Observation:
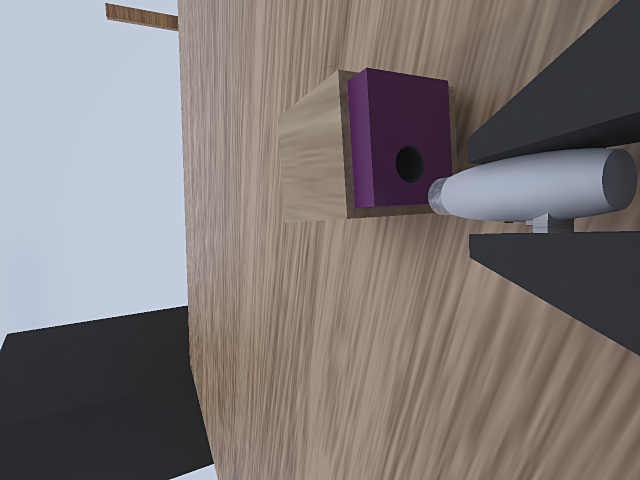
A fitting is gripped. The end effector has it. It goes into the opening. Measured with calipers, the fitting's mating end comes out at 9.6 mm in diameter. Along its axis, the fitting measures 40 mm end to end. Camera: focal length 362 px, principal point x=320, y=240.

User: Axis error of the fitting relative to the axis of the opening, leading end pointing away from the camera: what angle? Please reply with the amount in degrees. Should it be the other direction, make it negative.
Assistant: 3

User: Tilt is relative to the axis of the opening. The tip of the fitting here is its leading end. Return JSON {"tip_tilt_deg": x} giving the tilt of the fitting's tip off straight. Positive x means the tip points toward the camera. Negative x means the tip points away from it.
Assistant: {"tip_tilt_deg": -3}

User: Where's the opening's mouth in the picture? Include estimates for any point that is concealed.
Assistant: x=410, y=164

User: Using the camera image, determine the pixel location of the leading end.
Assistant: x=441, y=196

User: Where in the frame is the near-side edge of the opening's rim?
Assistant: x=397, y=166

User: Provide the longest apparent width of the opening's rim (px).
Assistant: 34 px

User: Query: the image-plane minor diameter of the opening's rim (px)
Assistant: 26 px

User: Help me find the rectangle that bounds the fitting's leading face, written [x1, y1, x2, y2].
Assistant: [428, 179, 454, 213]

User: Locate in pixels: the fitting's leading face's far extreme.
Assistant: x=454, y=194

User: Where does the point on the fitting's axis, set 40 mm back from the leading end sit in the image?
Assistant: x=617, y=179

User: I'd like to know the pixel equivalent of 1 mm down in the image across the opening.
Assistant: 3.5

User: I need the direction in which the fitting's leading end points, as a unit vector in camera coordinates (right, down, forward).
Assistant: [-0.41, -0.04, 0.91]

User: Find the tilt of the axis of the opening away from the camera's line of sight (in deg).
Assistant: 42 deg

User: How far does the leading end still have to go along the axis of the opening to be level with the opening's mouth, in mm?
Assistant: 11.1 mm

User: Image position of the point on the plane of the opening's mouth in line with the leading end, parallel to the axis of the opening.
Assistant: x=412, y=200

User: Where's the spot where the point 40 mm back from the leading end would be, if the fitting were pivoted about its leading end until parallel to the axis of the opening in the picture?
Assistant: x=624, y=175
